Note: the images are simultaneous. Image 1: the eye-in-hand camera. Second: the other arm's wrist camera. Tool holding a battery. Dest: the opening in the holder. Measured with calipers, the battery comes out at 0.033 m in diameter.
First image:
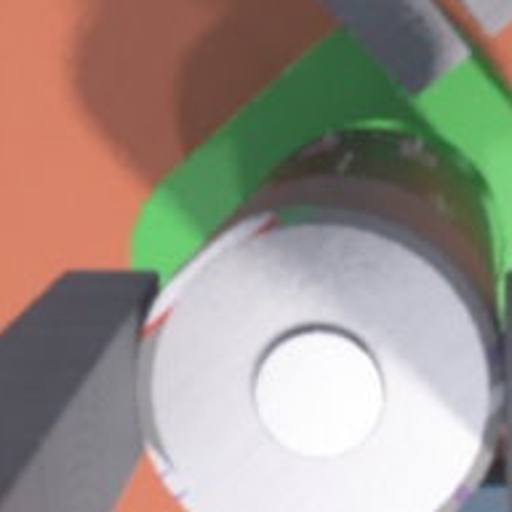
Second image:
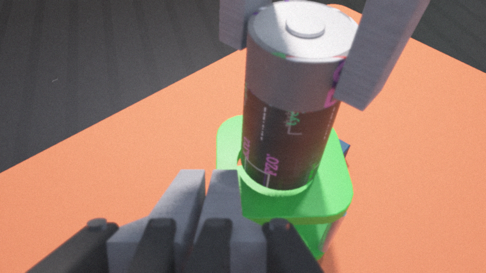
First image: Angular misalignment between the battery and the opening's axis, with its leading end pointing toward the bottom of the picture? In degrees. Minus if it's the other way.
0

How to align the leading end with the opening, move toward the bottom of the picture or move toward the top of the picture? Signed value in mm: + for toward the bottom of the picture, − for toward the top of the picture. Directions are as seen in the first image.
0
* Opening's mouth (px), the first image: [379, 245]
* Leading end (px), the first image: [369, 251]
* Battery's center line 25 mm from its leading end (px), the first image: [353, 295]
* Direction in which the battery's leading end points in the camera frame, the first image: [0.00, -0.13, 0.99]
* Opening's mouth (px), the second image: [276, 162]
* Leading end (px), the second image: [279, 157]
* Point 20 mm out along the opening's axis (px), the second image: [282, 131]
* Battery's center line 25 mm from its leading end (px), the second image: [287, 115]
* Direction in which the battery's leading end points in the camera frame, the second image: [-0.04, 0.66, 0.75]
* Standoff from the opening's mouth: 5 mm
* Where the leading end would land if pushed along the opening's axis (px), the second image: [278, 164]
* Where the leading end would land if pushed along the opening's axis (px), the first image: [371, 244]

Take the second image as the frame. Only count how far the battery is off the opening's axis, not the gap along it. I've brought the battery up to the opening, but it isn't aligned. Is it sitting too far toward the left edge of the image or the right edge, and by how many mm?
The right edge, 1 mm
